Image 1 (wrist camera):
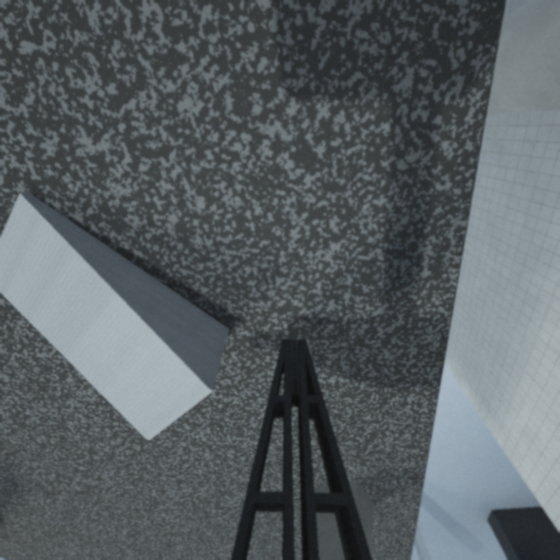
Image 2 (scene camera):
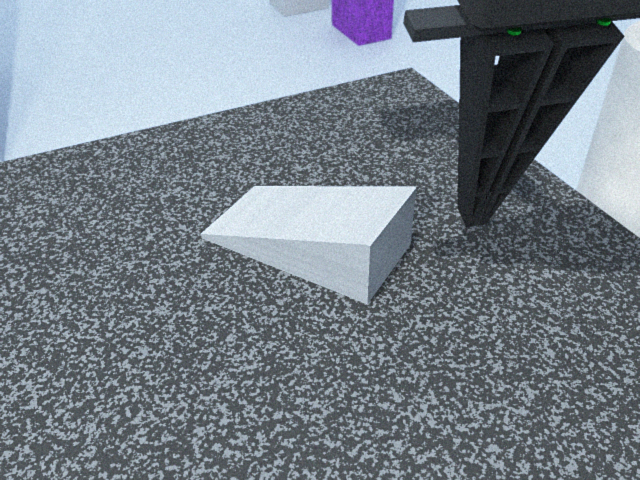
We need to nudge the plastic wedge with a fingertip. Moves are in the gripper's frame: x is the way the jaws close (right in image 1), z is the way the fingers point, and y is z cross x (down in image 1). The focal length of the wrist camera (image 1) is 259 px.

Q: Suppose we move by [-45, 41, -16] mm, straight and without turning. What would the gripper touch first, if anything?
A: Nothing

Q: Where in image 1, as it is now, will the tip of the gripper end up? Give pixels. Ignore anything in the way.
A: [204, 413]
